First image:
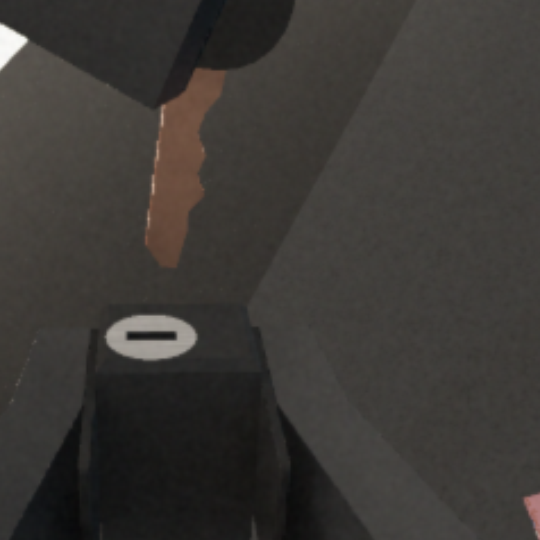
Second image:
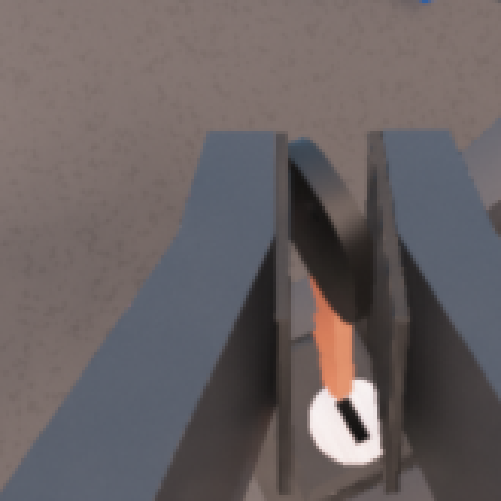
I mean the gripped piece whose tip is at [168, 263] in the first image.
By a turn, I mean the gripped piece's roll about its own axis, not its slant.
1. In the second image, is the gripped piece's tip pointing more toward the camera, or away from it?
away

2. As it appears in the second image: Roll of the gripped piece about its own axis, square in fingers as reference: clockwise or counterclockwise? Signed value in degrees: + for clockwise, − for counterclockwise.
-26
